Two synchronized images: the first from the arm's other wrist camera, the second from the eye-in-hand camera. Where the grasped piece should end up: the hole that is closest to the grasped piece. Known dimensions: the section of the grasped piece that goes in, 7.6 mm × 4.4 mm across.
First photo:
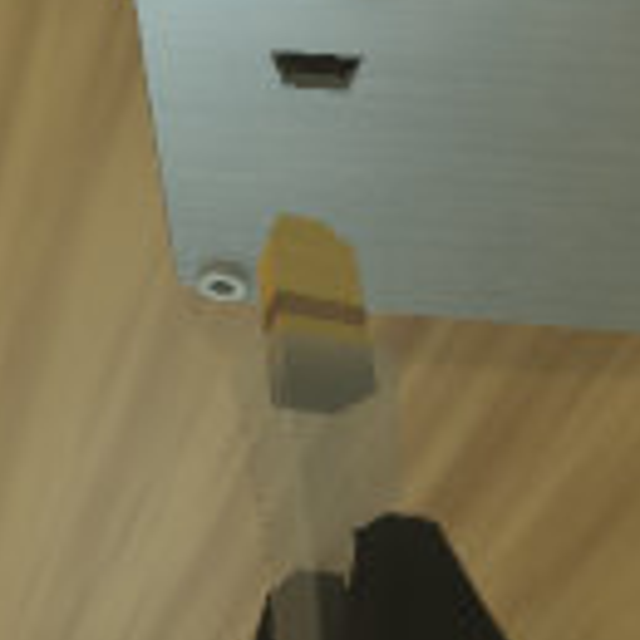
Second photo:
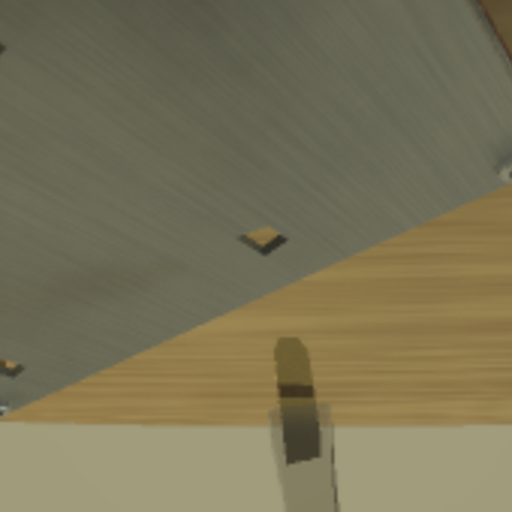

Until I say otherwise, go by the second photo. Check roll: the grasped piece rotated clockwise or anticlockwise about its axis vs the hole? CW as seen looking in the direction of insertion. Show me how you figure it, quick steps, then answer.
Across its tip, its midline runs from [280, 345] to [298, 343]
Matched to the hole, that would run from [281, 347] to [296, 341]
So it's rolled about 29° clockwise
Final answer: clockwise
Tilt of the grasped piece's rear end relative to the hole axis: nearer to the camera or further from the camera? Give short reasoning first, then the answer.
If it were straight, the grasped piece would be seen about 68° from end-on
It's seen about 57° from end-on
Its rear end leans 68 - 57 = 11° nearer to the camera, so its tip points further from the camera
Final answer: nearer
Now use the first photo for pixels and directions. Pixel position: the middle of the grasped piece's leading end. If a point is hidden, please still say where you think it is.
[295, 224]
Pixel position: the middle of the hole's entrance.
[316, 71]
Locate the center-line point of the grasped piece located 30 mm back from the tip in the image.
[341, 584]
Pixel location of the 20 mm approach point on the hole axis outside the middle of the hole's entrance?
[291, 269]
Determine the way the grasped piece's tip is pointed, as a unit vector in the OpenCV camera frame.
[-0.11, -0.80, 0.60]
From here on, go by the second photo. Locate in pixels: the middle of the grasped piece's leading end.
[289, 344]
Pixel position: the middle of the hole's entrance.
[264, 240]
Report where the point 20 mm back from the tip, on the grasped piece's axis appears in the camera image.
[307, 483]
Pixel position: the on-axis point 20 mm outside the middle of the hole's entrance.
[296, 372]
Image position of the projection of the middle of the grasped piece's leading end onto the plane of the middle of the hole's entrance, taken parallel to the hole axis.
[264, 240]
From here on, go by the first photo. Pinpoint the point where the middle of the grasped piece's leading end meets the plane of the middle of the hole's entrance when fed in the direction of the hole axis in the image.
[315, 71]
